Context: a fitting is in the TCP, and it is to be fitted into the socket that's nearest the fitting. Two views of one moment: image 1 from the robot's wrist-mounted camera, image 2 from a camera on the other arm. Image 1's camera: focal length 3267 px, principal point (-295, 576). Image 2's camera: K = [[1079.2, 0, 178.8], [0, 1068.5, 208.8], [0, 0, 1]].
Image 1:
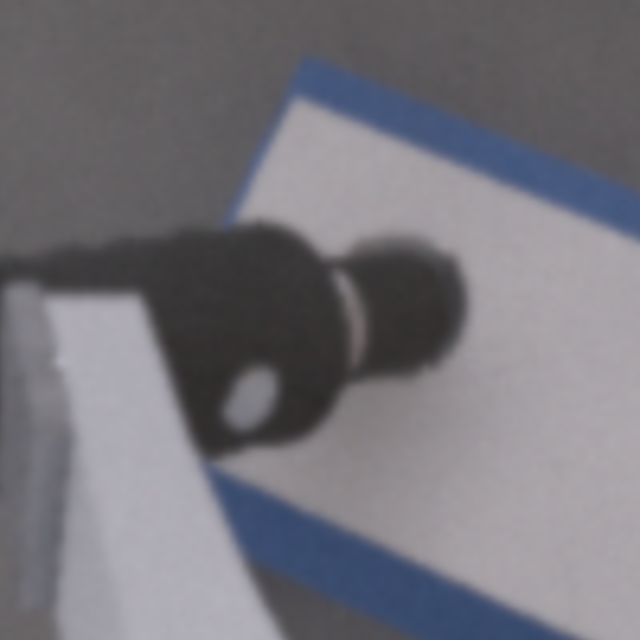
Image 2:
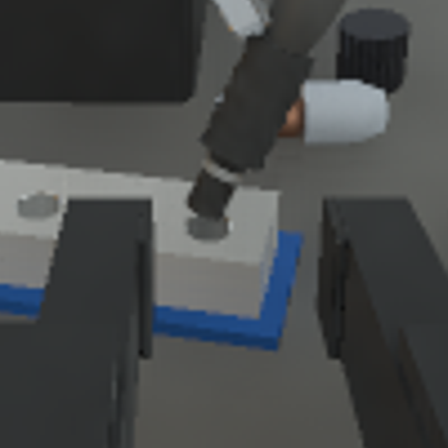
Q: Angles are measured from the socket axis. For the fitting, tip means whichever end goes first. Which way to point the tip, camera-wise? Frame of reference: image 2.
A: Away from the camera.
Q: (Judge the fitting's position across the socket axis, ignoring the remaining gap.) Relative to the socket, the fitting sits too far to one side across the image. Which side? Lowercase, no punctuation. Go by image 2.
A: left
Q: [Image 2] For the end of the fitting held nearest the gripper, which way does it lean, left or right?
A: right
